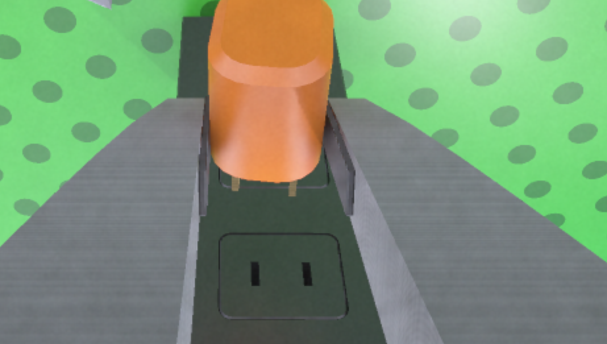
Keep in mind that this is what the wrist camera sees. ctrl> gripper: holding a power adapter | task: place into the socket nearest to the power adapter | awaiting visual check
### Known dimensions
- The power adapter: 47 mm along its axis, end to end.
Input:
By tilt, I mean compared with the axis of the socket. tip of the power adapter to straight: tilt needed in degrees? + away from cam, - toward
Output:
-4°
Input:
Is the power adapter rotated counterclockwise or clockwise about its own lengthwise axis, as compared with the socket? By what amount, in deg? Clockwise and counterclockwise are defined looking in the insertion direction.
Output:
7 degrees clockwise
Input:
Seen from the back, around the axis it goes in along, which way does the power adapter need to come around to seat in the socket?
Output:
Counterclockwise
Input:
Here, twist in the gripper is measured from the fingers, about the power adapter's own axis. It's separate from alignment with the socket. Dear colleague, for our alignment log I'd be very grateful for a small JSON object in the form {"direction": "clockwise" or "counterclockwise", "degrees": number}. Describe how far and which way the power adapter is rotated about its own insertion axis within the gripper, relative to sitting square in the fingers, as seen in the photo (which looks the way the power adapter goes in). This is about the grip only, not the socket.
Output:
{"direction": "clockwise", "degrees": 7}
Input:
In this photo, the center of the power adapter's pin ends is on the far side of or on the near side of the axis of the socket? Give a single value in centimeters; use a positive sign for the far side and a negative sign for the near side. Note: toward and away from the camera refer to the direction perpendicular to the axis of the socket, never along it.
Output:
0.36
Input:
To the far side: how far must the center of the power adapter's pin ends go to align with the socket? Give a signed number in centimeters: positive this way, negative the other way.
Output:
-0.36
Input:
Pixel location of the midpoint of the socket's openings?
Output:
(281, 273)
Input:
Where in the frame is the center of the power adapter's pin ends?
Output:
(264, 183)
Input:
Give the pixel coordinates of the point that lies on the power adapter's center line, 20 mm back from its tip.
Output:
(267, 123)
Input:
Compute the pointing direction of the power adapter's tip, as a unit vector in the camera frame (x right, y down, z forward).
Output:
[0.00, 0.74, 0.67]
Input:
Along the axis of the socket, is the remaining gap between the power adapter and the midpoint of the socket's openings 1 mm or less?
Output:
No
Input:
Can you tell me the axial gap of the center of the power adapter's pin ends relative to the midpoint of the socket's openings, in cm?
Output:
2.81
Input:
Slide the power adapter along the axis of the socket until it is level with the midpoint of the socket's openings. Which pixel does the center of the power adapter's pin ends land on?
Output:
(259, 259)
